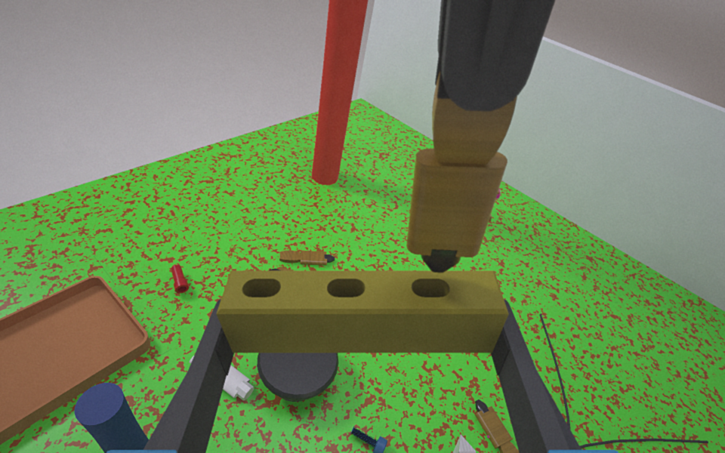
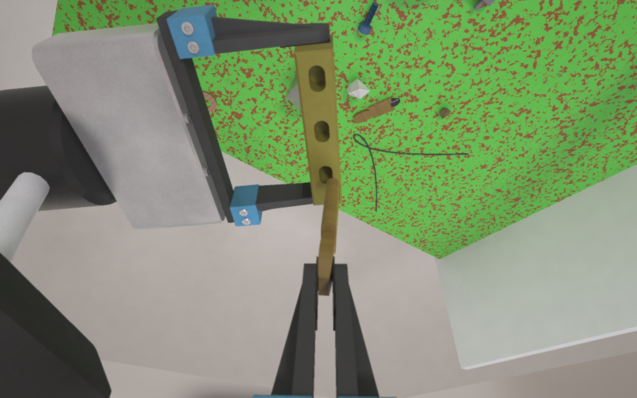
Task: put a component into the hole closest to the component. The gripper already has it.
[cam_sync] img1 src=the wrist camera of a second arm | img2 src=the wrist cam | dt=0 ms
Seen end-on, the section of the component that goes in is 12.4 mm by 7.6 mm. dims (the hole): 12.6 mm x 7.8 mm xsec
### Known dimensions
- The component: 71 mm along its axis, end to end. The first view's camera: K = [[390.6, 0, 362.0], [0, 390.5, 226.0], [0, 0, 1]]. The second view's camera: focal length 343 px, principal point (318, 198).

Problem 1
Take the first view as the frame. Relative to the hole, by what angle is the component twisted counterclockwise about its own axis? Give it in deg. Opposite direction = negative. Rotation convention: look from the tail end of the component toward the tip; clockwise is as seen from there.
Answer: -4
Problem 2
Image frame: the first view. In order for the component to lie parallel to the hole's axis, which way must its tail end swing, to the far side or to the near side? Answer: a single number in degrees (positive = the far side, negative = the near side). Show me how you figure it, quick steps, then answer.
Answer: If it were straight, the component would be seen about 42° from end-on
It's seen about 38° from end-on
Its tail end leans 42 - 38 = 4° to the near side, so its tip points to the far side
So: +4
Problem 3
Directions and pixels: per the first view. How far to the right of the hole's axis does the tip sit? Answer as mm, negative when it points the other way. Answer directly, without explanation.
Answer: +1.2
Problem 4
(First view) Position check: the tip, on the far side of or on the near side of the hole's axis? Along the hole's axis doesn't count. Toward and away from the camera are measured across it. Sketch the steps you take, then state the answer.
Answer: The first view: tip at (437, 268), hole at (430, 287)
The second view: tip at (334, 182), hole at (325, 175)
Let g be the gap along the axis, d the offset away from the first view's camera, and s the offset to the right in the first view
s ≈ 1.2 mm
In the first view it looks 6.5 mm out along the axis: 0.64 g + 0.77 d - 0.01 s = 6.5
In the second view it looks 4.6 mm across the axis (right is positive): 0.98 d - 0.2 s = 4.6
Solving: g = 4.2 mm, d = 4.9 mm
So: Far side
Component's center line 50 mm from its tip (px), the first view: (465, 139)
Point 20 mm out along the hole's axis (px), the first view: (438, 244)
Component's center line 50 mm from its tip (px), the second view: (327, 248)
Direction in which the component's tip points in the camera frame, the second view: [0.09, -0.63, 0.77]
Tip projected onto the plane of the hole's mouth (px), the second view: (333, 178)
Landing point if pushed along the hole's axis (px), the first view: (436, 277)
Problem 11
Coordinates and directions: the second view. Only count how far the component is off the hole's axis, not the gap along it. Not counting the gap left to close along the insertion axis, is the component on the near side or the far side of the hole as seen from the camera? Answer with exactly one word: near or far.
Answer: far
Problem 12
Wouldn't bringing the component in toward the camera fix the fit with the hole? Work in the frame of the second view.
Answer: Yes
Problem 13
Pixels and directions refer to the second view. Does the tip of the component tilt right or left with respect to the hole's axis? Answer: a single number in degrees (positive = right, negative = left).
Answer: +4
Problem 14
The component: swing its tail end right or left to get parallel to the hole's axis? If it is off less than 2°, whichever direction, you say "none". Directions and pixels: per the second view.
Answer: Right
